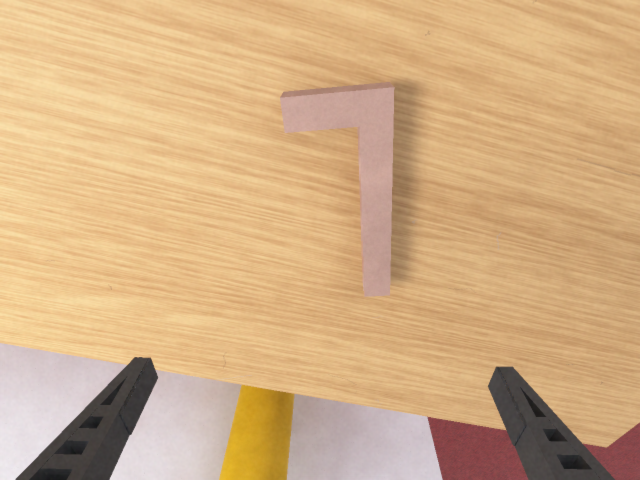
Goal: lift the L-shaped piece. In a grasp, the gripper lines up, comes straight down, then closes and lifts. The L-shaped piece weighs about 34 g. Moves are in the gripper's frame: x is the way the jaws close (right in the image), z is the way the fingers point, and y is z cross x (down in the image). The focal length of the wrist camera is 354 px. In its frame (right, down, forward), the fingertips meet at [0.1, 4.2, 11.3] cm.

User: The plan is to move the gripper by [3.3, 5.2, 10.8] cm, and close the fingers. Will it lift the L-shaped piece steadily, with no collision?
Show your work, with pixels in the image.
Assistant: Open fingertips: [292, 281] and [456, 285]
Their height above the table: 0.3 cm
Way in: clear.
The fingers overlap it by 1.1 cm from their tips.
Width at the pads: 1.5 cm
Once gripped, the pads press on it head-on.
Weight: about 34 g
Center of mass: [364, 184], 7.1 cm horizontally from the middle of where it's gripped
The pads can hold that.
Answer: Yes.

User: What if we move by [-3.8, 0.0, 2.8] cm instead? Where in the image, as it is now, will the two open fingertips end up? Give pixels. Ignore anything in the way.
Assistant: [86, 305] and [363, 311]

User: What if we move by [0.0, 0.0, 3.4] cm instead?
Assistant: [189, 297] and [458, 303]
